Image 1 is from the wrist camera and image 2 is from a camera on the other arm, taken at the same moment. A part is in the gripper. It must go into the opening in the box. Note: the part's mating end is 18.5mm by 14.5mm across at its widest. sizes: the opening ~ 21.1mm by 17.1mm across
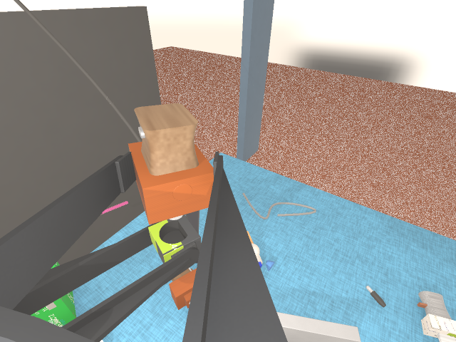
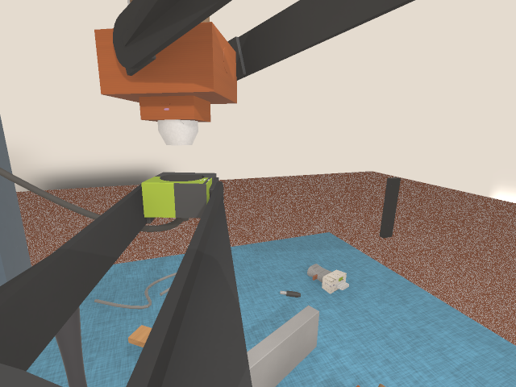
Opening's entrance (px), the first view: (174, 231)
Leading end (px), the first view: (174, 213)
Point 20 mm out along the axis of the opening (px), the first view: (170, 211)
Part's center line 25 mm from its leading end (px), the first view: (171, 184)
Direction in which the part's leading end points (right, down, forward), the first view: [-0.05, 0.83, 0.56]
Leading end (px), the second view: (179, 145)
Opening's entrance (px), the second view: (182, 177)
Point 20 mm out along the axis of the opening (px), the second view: (180, 135)
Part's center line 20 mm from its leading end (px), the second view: (177, 101)
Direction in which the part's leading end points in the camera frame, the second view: [0.00, 0.98, 0.20]
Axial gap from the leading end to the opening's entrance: 15 mm
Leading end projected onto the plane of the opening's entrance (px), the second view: (180, 176)
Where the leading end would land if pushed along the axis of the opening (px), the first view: (176, 228)

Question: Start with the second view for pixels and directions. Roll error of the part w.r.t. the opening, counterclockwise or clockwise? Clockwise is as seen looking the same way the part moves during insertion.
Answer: Clockwise

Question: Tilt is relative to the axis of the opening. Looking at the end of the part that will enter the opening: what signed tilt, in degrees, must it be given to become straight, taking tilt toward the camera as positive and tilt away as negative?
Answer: -3°

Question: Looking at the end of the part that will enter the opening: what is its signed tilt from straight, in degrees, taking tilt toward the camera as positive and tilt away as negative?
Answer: 3°

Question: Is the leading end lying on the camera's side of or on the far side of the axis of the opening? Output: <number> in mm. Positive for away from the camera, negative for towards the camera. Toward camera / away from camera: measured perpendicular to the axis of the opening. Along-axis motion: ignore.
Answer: 3
